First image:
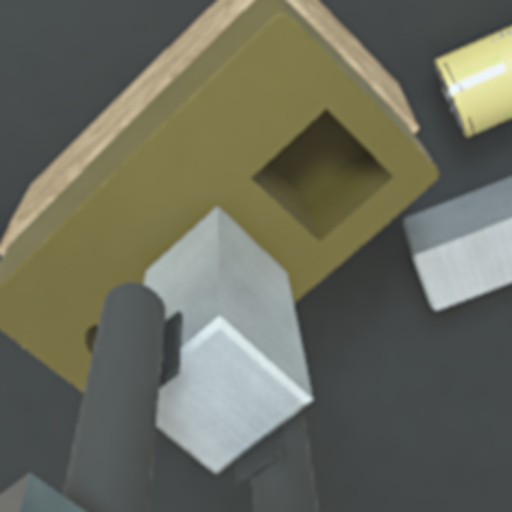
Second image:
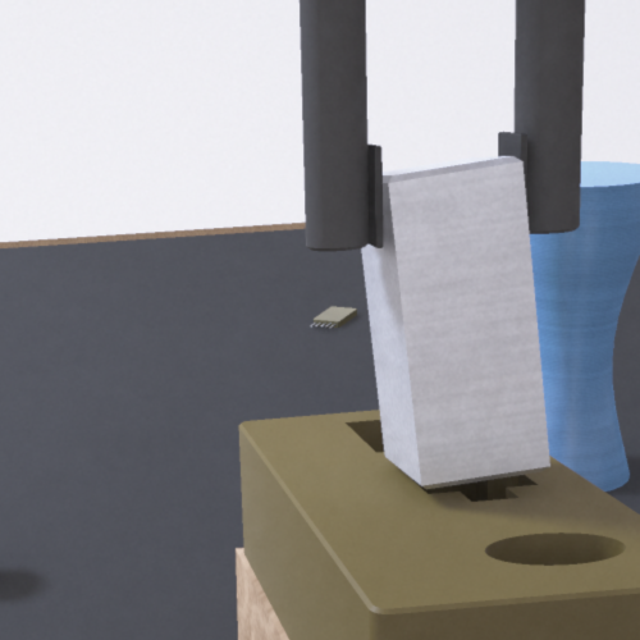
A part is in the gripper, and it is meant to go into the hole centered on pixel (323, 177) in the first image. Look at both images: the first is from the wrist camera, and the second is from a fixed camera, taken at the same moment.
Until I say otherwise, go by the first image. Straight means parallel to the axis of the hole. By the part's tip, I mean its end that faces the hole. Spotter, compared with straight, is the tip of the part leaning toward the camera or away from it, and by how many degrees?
Away from the camera, 6°
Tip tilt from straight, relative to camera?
6° away from the camera.
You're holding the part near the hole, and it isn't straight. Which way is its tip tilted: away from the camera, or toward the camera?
away
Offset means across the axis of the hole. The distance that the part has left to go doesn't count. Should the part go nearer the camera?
Yes
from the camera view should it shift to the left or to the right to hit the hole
to the right
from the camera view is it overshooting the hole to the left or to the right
to the left
